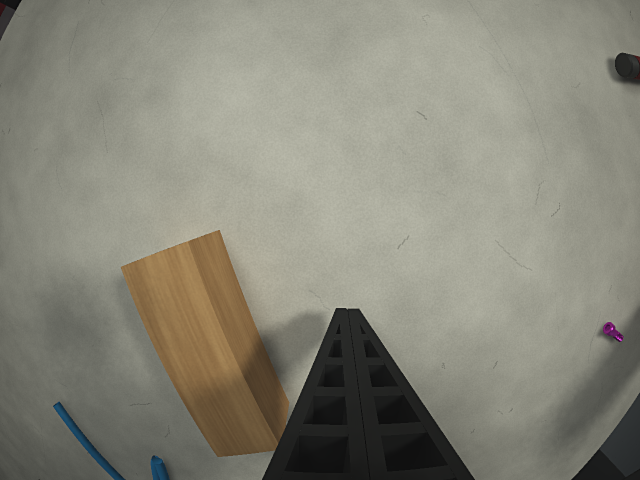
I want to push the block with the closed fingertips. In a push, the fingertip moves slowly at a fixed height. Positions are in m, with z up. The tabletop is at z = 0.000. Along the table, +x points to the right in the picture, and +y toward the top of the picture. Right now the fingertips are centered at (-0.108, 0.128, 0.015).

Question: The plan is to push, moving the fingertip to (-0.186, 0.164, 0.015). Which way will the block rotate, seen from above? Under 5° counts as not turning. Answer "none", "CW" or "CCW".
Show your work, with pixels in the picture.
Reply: The push goes from (346, 322) to (148, 227).
In the picture, it goes mostly left.
The center of mass is at (214, 349).
The push's line passes above the center of mass.
Pushing left, above the center of mass, turns it counterclockwise.
Answer: CCW
